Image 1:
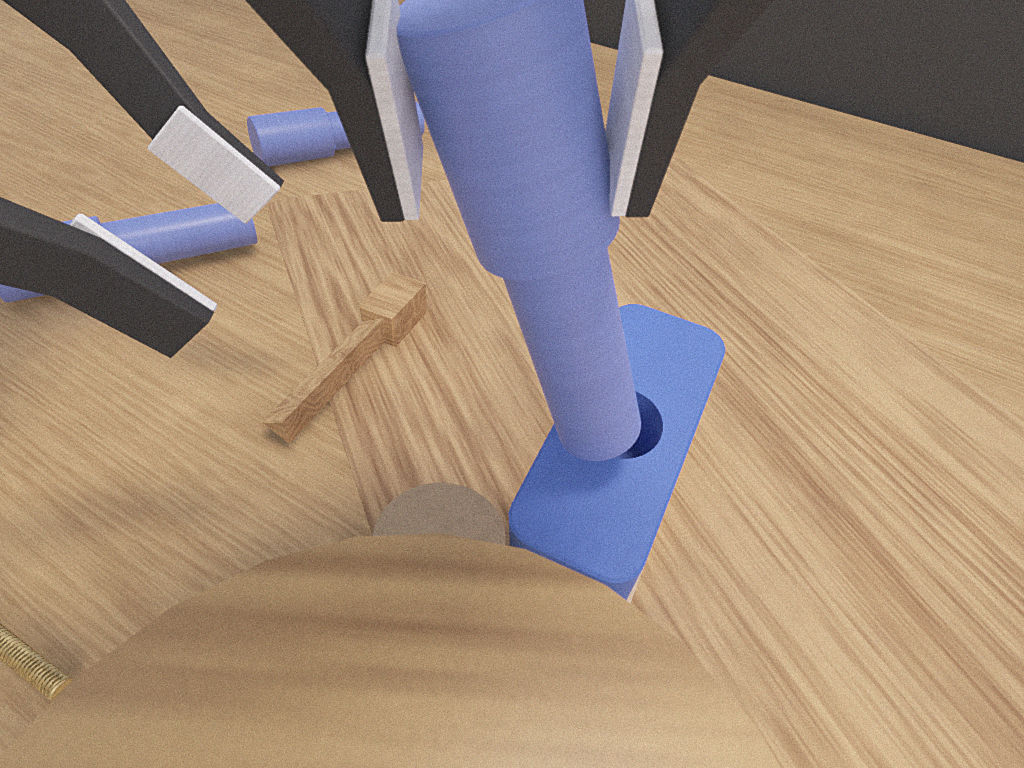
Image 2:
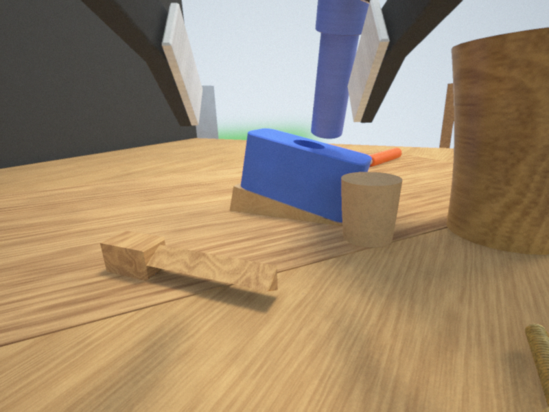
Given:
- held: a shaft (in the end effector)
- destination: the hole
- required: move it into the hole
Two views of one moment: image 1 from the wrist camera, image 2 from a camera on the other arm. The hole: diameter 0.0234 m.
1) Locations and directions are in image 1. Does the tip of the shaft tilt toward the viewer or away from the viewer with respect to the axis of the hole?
toward

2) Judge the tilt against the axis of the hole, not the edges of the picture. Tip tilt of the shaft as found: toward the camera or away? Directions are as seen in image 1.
As found, the tip is tilted 4° toward the camera.

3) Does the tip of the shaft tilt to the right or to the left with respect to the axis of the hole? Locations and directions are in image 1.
right

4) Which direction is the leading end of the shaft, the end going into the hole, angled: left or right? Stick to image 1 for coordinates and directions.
right

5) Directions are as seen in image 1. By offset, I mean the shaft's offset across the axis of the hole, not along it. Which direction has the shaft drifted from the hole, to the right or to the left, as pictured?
It has drifted to the left.

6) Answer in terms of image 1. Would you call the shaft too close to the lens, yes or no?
Yes

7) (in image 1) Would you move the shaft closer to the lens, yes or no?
No
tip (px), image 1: (599, 426)
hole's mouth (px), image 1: (621, 422)
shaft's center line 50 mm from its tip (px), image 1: (558, 278)
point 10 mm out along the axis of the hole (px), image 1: (626, 403)
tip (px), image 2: (326, 131)
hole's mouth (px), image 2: (309, 144)
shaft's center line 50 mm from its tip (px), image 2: (337, 52)
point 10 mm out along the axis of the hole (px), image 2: (312, 130)
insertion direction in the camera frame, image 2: [-0.17, 0.90, 0.41]
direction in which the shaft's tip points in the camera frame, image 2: [-0.02, 0.78, 0.63]
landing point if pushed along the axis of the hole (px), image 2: (322, 149)
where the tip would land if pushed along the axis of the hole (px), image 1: (594, 448)

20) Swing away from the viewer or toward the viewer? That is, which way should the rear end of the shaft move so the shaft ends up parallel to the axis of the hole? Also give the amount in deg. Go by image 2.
away, 16°
